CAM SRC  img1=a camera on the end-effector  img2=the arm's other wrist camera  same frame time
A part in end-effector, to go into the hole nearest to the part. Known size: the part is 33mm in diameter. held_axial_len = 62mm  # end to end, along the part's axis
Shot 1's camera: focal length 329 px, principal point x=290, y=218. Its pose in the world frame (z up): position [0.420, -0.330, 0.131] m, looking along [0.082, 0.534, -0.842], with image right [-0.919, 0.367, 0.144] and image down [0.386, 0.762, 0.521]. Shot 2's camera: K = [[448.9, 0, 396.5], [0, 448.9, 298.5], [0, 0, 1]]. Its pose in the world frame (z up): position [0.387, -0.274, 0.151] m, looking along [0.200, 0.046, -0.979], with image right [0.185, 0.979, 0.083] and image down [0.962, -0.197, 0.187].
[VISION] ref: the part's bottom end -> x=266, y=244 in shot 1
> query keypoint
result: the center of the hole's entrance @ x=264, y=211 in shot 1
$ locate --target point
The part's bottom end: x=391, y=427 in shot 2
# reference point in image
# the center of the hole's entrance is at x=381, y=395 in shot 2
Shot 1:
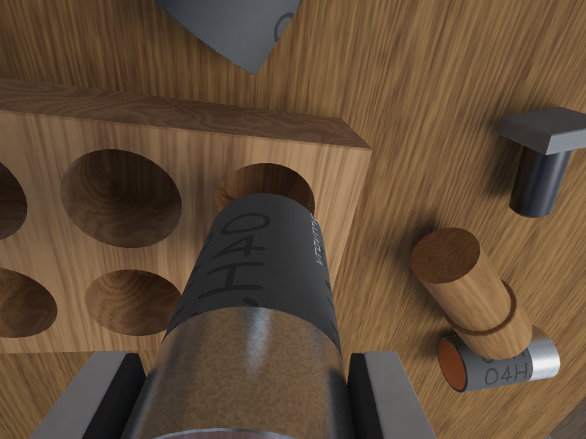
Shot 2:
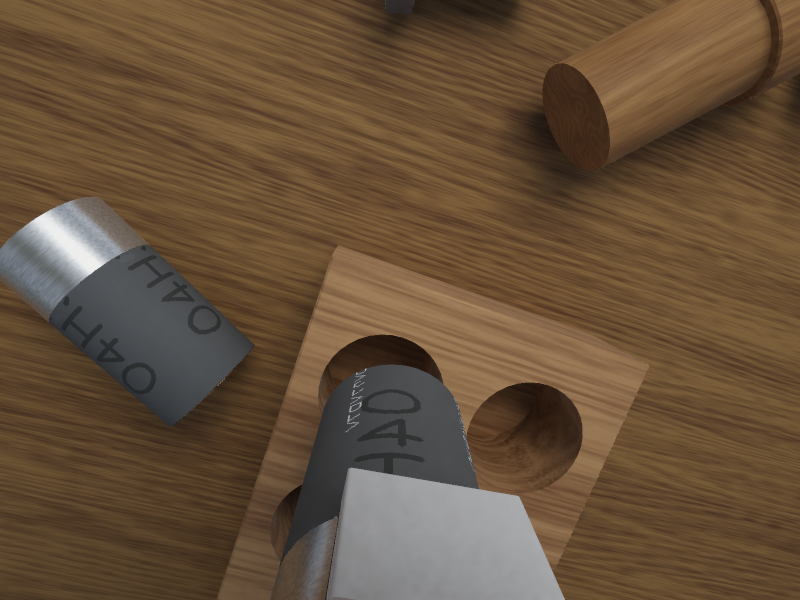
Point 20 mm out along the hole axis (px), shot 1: x=270, y=247
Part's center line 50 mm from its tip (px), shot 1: x=245, y=418
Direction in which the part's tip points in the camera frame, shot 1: [0.00, -0.48, 0.88]
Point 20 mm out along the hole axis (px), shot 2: x=386, y=430
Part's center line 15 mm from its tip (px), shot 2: x=390, y=470
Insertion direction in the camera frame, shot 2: [-0.08, -0.19, 0.98]
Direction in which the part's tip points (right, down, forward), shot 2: [0.00, -0.31, 0.95]
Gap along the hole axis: 16.2 mm
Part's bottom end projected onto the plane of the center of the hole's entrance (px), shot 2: x=387, y=399
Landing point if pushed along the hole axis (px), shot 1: x=262, y=215
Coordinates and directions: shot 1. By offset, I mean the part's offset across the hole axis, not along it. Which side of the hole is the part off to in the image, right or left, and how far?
Left, 0.9 mm
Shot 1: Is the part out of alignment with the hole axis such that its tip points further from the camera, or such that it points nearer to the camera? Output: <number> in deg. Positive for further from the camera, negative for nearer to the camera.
4
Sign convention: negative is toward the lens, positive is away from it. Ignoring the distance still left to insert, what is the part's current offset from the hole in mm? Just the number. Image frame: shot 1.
1.6
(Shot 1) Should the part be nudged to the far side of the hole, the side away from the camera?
No
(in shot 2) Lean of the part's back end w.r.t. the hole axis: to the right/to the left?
Left
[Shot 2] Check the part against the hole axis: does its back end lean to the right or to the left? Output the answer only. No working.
Left
